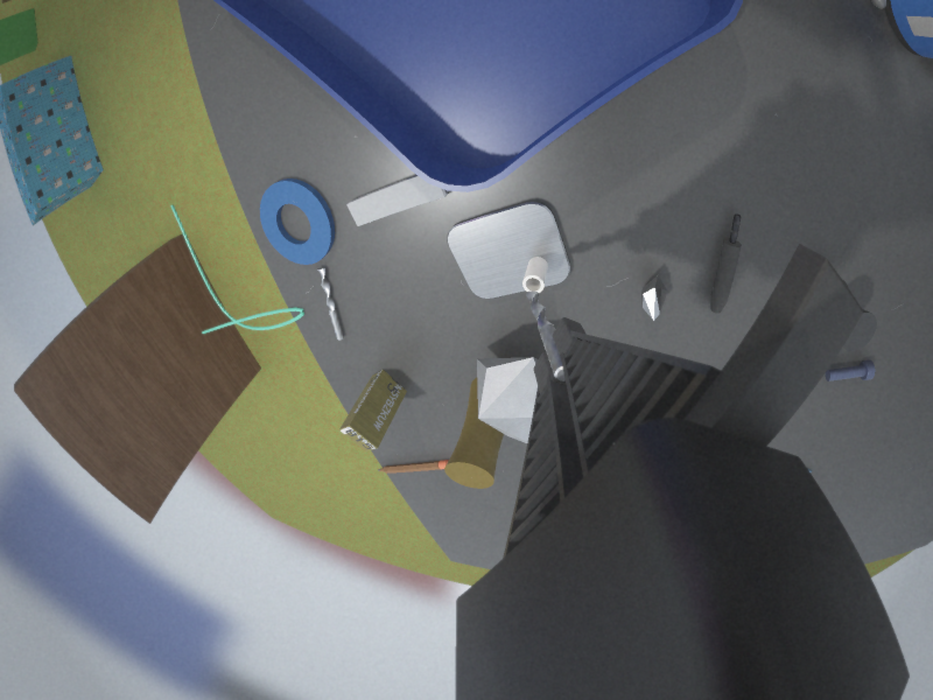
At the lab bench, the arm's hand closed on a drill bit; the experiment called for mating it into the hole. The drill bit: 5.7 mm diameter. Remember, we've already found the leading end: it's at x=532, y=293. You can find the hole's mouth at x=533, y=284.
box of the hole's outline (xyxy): [525, 277, 541, 291]
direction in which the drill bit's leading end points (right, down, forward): [0.00, -0.53, 0.85]
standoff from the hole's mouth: 9.8 mm
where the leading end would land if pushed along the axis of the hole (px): x=535, y=281
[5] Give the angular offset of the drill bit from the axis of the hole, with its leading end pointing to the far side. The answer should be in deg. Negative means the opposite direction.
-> 12
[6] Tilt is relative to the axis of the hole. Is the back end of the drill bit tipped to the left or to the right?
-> right
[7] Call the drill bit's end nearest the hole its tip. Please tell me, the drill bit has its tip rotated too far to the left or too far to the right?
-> Too far to the left.
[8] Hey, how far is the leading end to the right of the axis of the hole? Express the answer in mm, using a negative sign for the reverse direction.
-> 0.6
